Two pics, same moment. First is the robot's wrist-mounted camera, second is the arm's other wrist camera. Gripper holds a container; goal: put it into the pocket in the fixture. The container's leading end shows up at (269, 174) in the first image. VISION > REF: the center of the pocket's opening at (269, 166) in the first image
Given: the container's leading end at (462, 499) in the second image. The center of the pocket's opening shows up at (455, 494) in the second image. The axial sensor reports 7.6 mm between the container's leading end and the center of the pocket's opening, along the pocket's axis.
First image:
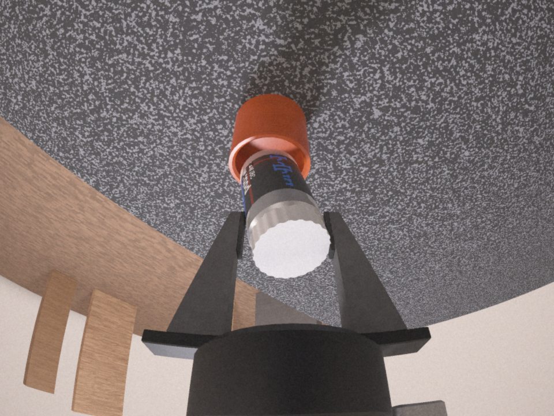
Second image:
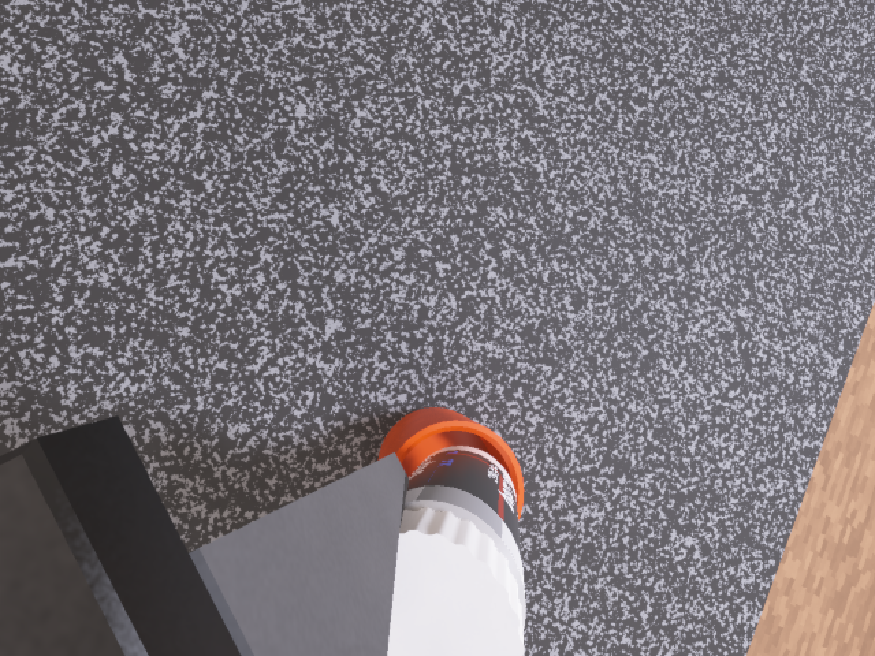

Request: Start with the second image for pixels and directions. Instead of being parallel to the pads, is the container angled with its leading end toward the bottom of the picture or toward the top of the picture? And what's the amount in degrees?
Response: 10 degrees down

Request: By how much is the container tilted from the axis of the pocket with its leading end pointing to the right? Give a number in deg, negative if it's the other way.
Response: +20

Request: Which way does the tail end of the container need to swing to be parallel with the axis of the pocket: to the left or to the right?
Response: Right

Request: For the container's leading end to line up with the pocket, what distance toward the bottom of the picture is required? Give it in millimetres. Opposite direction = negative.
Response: +0.5
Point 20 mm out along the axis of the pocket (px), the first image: (269, 187)
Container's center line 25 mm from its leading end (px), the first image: (275, 193)
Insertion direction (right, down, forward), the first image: [0.00, -0.80, 0.60]
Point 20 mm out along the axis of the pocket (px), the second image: (467, 513)
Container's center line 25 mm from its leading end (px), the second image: (453, 525)
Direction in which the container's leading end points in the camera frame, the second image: [0.17, 0.10, 0.98]
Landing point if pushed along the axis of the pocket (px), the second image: (457, 493)
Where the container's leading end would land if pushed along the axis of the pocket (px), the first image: (269, 167)

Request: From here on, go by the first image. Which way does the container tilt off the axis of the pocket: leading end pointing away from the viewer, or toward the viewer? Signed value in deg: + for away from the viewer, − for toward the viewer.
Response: +18

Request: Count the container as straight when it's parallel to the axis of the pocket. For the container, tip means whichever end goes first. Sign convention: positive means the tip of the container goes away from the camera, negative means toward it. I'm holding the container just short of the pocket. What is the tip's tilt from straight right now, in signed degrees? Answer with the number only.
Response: 18
